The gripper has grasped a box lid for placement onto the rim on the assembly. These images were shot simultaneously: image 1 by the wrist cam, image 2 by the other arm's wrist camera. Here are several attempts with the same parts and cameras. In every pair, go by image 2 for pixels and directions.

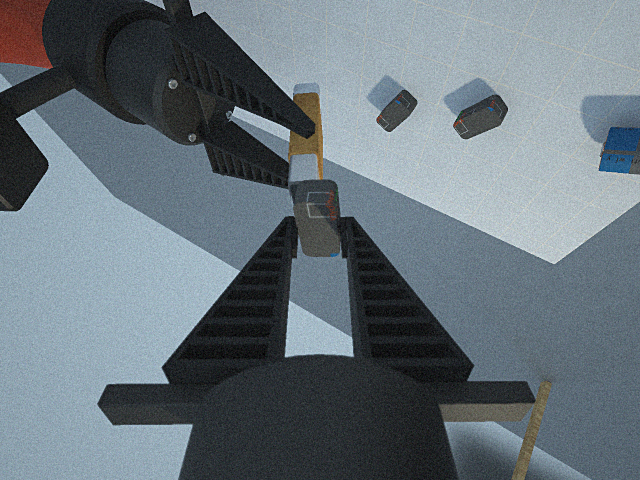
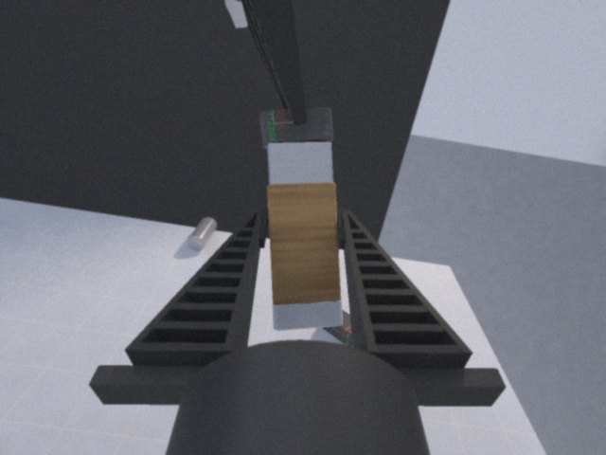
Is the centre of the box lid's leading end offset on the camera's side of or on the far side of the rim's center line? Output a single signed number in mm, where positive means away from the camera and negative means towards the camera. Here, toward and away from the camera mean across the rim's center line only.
6.9
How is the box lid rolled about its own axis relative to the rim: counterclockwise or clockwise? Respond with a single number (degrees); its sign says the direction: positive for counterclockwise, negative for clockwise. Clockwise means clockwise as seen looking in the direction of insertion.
2
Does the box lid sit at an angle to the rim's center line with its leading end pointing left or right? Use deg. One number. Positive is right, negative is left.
3
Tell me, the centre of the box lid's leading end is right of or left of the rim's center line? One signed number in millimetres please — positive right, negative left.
-0.4
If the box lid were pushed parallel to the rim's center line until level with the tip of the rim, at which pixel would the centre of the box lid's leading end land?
(298, 150)
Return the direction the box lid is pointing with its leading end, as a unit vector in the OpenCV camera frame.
[0.10, 0.99, 0.09]

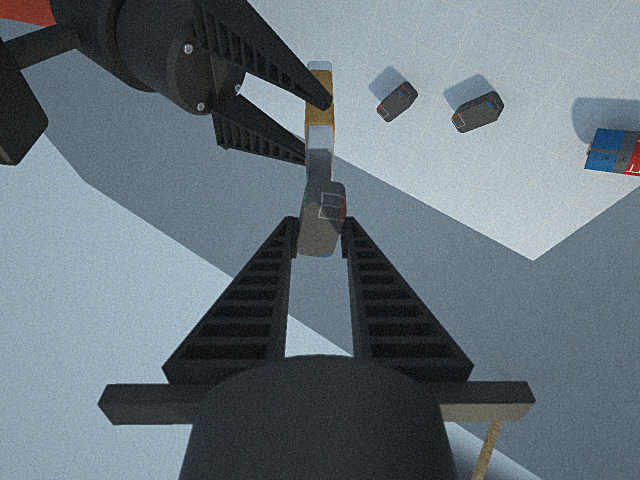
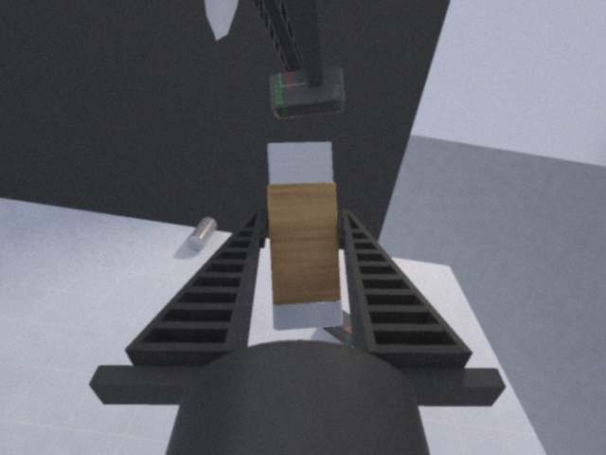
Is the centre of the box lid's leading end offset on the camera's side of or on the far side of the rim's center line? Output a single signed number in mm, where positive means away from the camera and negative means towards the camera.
0.7
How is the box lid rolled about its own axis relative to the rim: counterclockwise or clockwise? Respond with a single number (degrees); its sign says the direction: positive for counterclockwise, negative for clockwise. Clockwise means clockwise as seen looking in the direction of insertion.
-11
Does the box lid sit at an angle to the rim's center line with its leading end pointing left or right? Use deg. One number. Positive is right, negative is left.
2
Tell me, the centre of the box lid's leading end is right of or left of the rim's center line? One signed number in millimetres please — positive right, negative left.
5.3
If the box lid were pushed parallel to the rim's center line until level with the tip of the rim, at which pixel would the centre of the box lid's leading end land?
(310, 146)
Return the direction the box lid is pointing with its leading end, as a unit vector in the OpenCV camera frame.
[0.09, 1.00, -0.02]

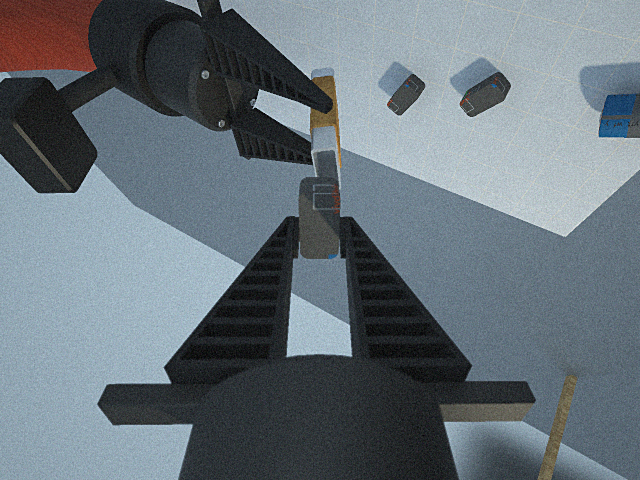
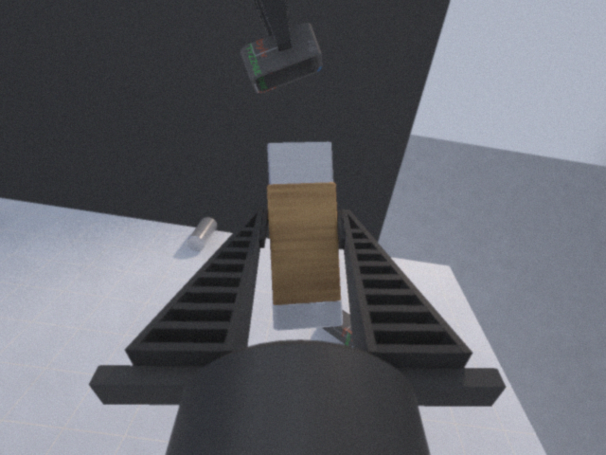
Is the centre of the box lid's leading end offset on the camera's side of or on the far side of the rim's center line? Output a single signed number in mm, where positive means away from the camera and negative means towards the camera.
-3.5
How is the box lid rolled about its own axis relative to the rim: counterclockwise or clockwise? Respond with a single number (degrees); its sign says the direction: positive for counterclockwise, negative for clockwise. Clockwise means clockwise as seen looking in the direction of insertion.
-8
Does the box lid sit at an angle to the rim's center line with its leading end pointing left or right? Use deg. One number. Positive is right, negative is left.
17
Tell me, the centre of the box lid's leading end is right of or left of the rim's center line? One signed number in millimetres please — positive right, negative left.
-3.4
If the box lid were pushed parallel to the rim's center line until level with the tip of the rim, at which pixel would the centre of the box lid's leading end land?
(291, 144)
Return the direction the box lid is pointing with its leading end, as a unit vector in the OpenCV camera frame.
[0.34, 0.94, -0.04]

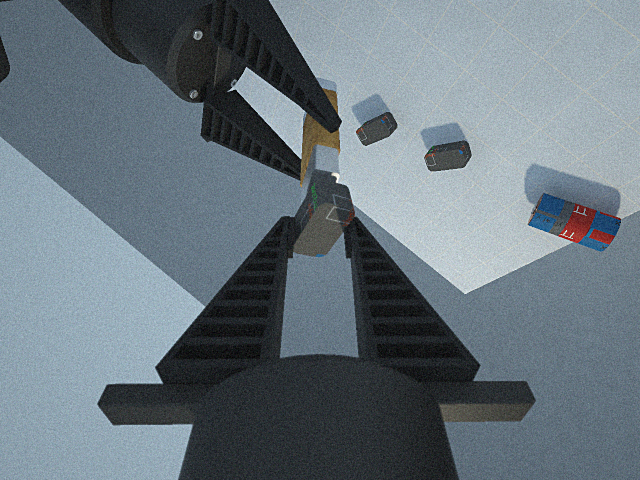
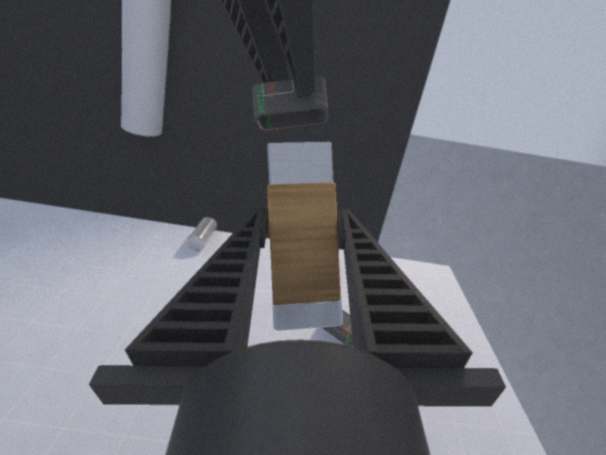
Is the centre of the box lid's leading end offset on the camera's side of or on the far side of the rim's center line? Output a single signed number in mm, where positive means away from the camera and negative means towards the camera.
-1.2
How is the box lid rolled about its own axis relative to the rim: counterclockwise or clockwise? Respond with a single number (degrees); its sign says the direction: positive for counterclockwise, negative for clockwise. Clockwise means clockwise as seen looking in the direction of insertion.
-10
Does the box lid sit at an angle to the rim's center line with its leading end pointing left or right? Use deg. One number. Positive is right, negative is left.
2
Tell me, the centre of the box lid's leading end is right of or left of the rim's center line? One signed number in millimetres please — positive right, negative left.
-2.3
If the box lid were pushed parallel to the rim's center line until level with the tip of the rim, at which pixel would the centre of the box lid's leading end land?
(293, 145)
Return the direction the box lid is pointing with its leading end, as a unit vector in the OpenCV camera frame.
[0.08, 0.99, -0.13]

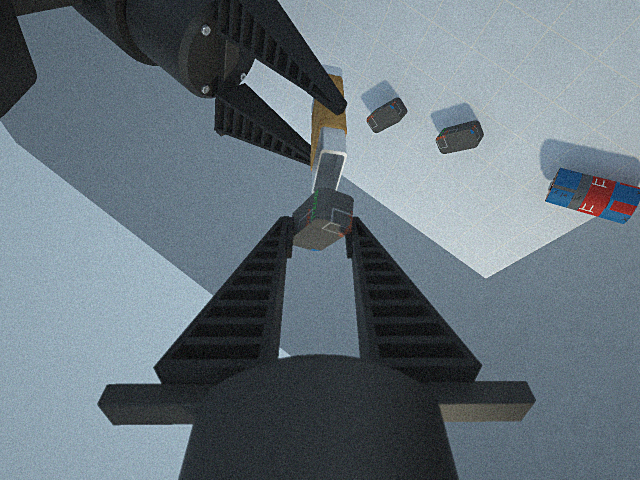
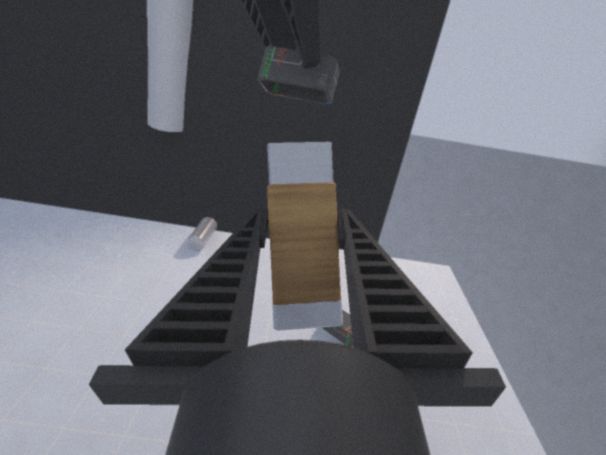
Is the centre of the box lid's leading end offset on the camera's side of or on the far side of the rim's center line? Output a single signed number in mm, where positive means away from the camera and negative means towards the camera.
-3.6
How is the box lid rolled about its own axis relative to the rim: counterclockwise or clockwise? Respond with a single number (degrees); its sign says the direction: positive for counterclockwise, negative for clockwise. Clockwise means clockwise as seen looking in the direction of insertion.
-17
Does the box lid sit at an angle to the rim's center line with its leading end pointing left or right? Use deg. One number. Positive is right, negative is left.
-17
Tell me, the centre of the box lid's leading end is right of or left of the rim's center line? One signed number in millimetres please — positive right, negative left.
-0.6
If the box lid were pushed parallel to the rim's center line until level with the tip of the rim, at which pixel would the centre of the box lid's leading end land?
(297, 144)
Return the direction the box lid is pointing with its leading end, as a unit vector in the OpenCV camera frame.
[-0.25, 0.97, 0.01]

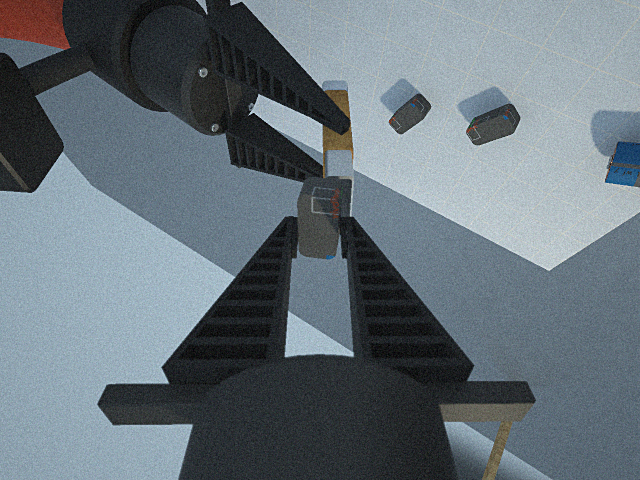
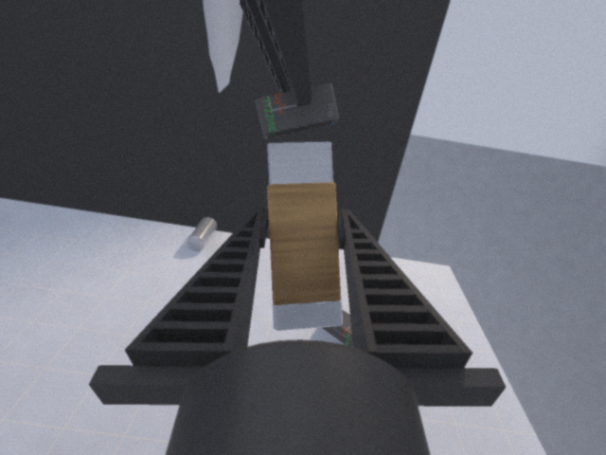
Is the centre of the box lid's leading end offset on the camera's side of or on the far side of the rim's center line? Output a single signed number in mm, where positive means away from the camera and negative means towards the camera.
-7.3
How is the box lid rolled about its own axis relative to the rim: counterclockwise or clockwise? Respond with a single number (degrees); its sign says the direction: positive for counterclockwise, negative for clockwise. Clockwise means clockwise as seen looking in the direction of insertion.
-1
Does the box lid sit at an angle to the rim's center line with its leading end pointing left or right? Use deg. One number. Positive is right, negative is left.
10
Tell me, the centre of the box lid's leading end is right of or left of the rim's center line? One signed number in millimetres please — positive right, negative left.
1.2
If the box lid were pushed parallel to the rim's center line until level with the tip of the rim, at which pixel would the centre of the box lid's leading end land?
(301, 141)
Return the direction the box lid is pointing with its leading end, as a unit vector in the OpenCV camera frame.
[0.22, 0.96, 0.15]
